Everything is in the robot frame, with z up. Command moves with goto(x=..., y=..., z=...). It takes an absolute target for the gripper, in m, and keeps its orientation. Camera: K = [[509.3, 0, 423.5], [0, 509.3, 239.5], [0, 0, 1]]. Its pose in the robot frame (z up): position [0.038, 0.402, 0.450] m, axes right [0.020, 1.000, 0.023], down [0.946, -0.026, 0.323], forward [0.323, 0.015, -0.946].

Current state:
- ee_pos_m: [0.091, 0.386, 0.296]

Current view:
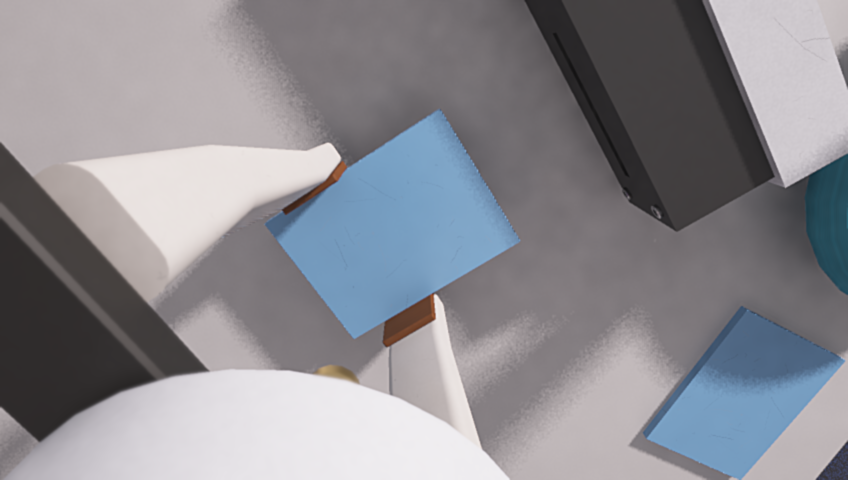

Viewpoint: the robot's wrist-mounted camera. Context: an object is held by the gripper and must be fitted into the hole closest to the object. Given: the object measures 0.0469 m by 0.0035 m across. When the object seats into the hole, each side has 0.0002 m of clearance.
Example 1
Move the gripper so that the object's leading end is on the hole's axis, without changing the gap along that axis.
goto(x=0.091, y=0.386, z=0.296)
